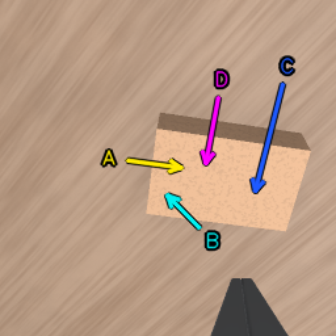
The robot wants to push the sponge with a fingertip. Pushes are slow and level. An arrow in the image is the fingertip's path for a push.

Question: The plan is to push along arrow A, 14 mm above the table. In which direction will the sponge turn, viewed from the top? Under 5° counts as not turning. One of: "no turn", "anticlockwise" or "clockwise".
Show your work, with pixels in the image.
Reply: The push goes from [128, 160] to [180, 167].
In the image, it goes mostly right.
The center of mass is at [224, 173].
The push's line passes through the center of mass.
Pushing right, through the center of mass, slides it with almost no turn.
Answer: no turn
